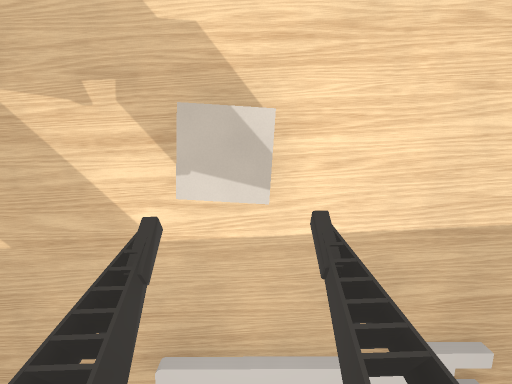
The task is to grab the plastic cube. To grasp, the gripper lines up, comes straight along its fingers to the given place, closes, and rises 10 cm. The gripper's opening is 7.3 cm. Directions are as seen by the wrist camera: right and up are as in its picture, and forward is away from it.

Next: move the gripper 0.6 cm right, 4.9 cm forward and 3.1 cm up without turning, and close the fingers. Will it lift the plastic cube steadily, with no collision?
No.

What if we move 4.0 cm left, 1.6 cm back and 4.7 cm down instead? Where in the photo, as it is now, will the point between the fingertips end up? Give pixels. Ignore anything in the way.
(140, 333)

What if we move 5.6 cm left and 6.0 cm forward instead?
(161, 211)

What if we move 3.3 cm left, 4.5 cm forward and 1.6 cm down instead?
(190, 238)

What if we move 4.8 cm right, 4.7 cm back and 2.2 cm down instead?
(375, 303)

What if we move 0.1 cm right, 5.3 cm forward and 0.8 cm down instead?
(242, 223)

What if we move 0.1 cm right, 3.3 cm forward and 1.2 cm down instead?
(241, 235)
